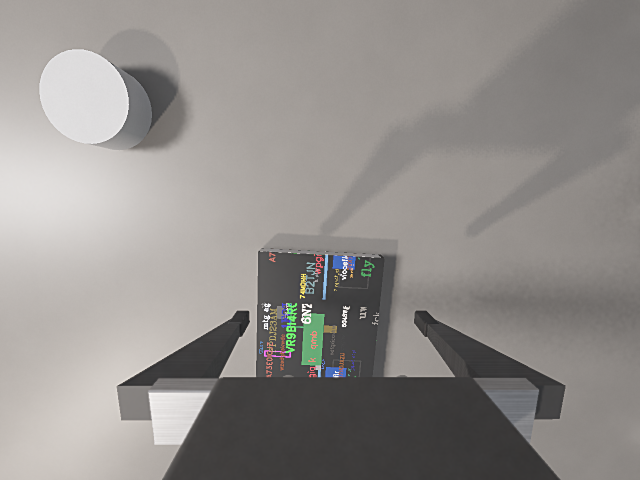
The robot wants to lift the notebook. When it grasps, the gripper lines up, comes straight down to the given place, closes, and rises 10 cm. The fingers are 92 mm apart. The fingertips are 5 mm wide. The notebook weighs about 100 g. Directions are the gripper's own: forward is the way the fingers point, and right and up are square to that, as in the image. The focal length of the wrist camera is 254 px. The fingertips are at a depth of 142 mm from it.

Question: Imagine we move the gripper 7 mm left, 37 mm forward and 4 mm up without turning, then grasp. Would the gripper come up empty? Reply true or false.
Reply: false
